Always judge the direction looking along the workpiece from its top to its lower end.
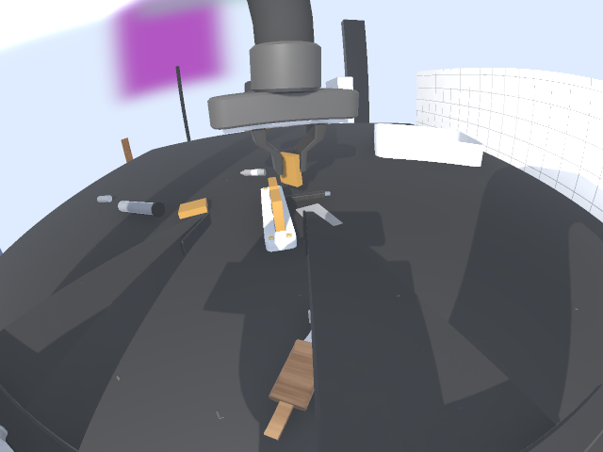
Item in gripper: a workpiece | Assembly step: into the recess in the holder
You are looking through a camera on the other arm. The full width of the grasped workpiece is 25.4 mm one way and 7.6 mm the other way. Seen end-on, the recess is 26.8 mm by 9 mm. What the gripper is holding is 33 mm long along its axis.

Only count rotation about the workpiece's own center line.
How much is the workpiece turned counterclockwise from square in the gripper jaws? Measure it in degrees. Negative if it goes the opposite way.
29

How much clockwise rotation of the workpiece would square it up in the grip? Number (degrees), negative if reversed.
29
